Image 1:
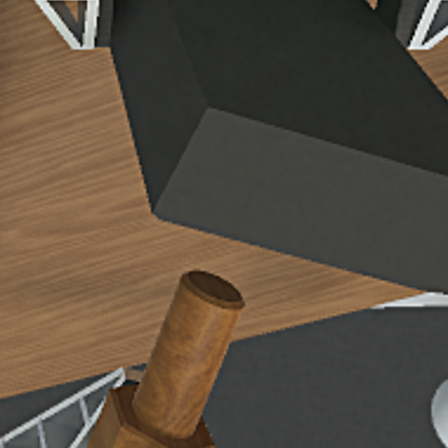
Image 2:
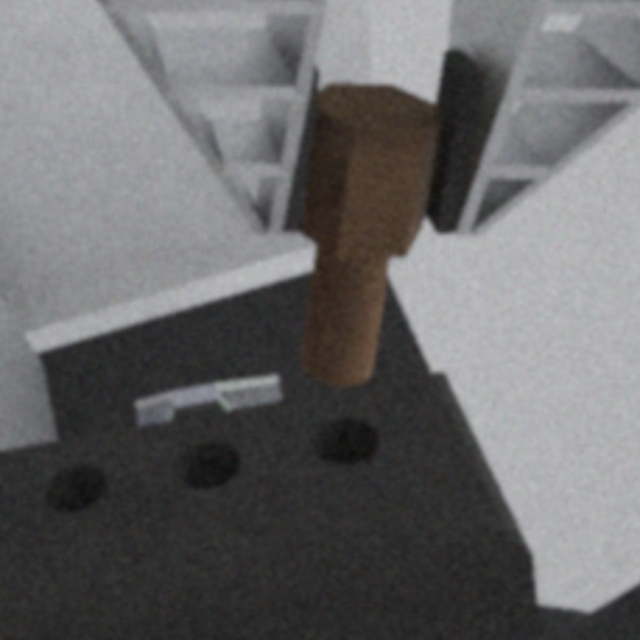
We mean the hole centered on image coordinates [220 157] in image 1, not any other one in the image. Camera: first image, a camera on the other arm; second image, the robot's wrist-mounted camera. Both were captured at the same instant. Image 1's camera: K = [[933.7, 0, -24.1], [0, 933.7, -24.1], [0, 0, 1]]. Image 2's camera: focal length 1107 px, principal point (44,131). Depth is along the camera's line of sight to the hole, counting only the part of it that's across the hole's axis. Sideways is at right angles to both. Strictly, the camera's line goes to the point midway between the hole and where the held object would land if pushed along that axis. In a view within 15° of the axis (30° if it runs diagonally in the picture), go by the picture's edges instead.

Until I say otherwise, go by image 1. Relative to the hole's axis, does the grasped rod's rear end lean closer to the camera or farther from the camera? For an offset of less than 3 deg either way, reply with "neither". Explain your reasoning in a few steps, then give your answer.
Leading end at (214,285)
20 mm back along its center line: (165,409)
If it were straight, that would be at (157,382)
The difference has a component of 20.7 px closer to the camera
At about 4.74 px/mm, that's 20.7 / 4.74 = 4.4 mm
Its rear end leans asin(4.4 / 20) = 13° that way, so its leading end points farther from the camera
So: Closer

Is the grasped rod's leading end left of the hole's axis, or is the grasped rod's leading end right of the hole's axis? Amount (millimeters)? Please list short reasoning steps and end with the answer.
Leading end at (214,285), hole at (220,157)
Gap along the axis ≈ 20.3 mm
Pushed straight in, it lands at (280,173)
Its miss has a component of 60.8 px right
Scale that way ≈ 8.23 px/mm
Offset = 60.8 / 8.23 = 7.4 mm
So: Right, 7.4 mm

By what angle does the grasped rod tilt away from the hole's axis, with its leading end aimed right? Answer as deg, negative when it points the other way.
-8

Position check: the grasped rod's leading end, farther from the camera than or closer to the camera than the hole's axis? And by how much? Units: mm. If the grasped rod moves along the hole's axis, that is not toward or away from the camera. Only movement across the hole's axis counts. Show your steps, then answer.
Image 1: leading end at (214,285), hole at (220,157)
Image 2: leading end at (335,368), hole at (344,441)
Let g be the gap along the axis, d the offset away from image 1's camera, and s the offset to the right in image 1
s ≈ 7.4 mm
In image 1 it looks 15.8 mm out along the axis: 0.88 g - 0.47 d + 0.02 s = 15.8
In image 2 it looks 0.5 mm across the axis (right is positive): -0.81 d + 0.58 s = 0.5
Solving: g = 20.3 mm, d = 4.7 mm
So: Farther, 4.7 mm
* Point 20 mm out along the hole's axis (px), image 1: (157,270)
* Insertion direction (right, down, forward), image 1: [0.32, -0.85, -0.42]
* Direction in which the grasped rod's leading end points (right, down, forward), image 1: [0.30, -0.94, -0.17]
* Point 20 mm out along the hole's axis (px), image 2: (324,331)
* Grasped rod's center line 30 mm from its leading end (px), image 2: (365,166)
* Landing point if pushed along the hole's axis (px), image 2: (356,483)
